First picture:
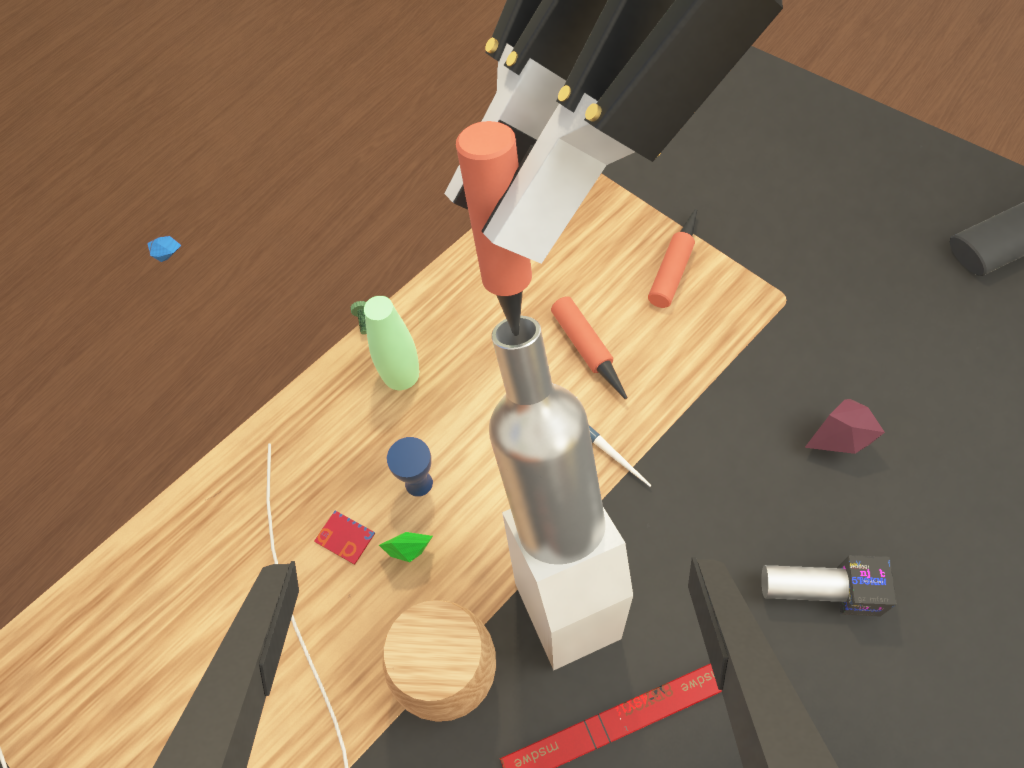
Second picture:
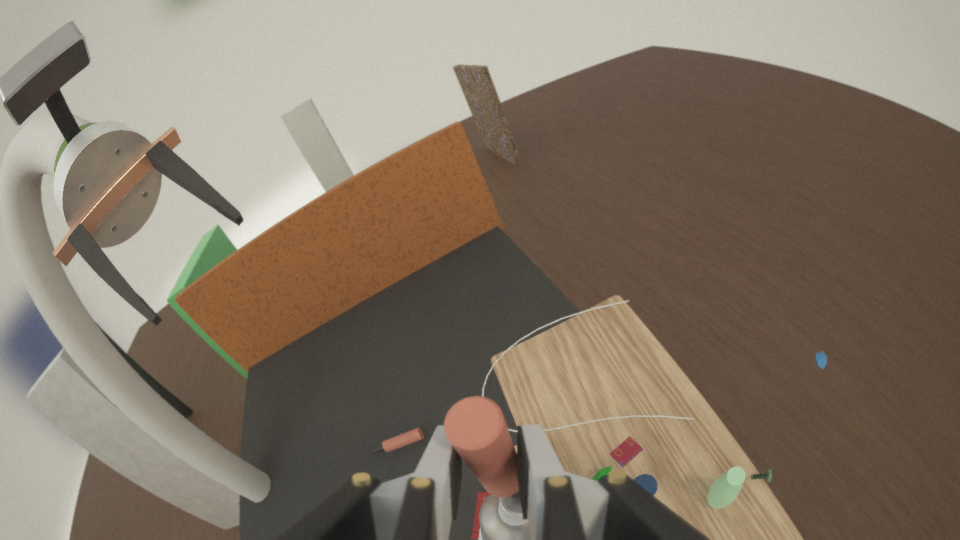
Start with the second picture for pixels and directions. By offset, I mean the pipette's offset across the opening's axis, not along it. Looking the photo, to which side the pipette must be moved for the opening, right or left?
Right

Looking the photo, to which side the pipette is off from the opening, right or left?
Left

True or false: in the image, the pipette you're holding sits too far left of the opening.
True

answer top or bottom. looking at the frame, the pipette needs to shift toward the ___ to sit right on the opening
bottom

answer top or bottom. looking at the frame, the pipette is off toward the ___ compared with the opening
top

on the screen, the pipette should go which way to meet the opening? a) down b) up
a

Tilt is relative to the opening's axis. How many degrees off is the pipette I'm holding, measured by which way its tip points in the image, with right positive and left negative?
10°

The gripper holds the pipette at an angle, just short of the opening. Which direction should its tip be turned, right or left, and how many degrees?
Left, 10 degrees
